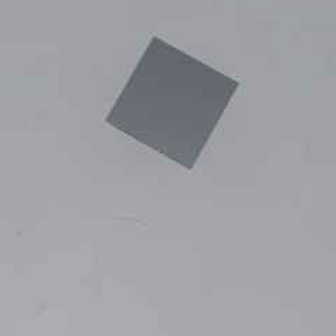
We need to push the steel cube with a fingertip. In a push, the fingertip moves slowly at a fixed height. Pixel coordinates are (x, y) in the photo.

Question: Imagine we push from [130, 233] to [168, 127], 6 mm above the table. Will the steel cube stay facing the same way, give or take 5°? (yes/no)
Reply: yes
